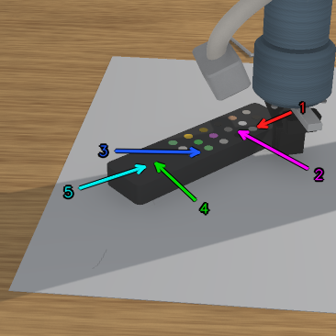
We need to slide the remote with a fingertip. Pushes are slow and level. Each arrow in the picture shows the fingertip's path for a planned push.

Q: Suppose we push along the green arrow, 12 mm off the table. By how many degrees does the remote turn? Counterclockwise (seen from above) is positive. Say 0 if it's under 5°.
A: -20
